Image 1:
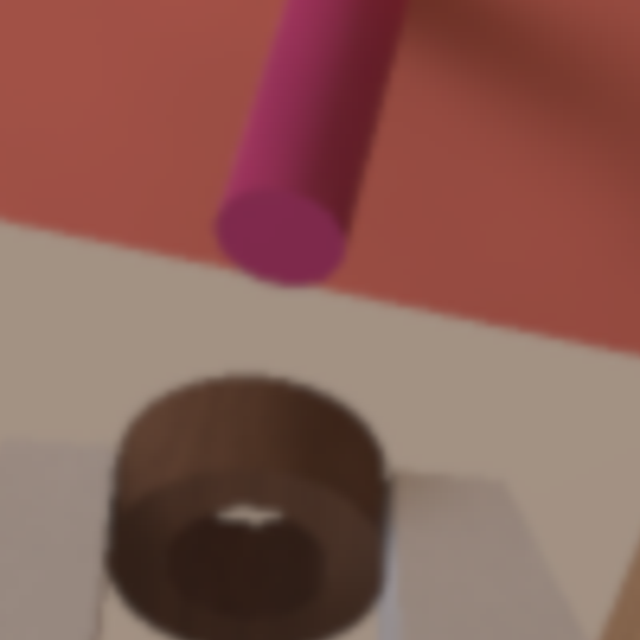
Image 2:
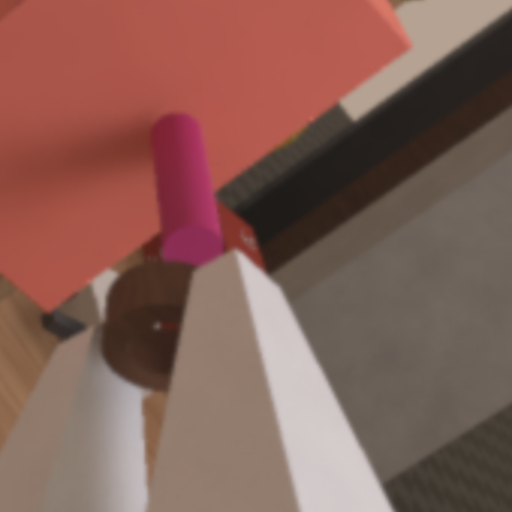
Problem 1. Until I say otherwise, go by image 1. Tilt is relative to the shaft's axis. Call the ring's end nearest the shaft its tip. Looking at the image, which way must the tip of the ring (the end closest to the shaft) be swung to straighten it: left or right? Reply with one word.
right
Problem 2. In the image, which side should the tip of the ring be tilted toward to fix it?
Right
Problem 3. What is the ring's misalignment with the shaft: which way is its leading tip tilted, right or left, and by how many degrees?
Left, 10 degrees
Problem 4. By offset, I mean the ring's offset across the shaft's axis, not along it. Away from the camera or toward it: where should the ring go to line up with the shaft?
Toward it
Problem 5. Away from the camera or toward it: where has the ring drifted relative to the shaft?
Away from it
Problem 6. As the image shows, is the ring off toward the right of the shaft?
Yes
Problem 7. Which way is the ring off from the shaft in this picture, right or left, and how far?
Right, 2.1 mm
